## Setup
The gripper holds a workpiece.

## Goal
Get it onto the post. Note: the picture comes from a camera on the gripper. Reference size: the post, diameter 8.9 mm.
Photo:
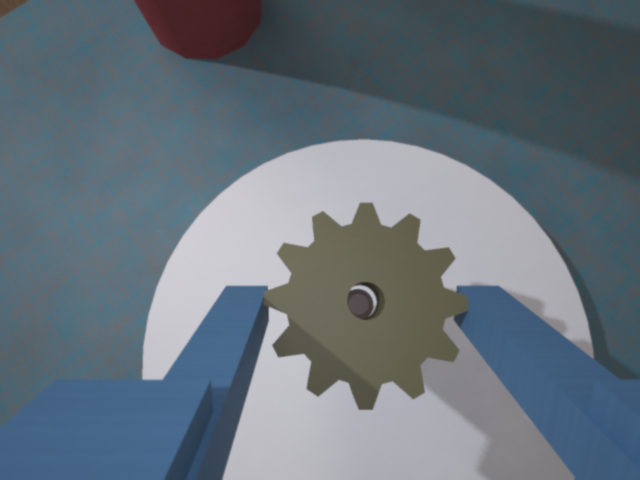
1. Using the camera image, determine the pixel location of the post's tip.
x=358, y=304
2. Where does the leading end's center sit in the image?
x=359, y=302
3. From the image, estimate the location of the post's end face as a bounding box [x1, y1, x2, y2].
[348, 294, 368, 314]
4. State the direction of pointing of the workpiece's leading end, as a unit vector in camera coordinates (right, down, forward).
[0.00, 0.19, 0.98]
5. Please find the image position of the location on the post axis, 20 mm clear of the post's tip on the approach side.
x=367, y=302
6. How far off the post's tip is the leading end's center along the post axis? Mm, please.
Unclear when looking along the axis: roughly 0 to 5 mm. A look from the side would settle it.
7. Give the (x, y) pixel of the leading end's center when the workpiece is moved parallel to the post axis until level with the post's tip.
x=359, y=302
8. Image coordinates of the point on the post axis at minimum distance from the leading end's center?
x=358, y=304
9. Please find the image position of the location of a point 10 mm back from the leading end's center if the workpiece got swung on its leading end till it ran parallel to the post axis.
x=364, y=300
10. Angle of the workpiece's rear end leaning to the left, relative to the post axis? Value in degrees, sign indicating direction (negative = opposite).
0
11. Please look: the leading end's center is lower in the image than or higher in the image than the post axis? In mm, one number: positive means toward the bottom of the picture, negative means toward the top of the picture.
-0.6
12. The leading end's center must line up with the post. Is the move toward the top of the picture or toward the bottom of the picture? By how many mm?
Down, 0.6 mm
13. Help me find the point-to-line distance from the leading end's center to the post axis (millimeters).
0.7 mm
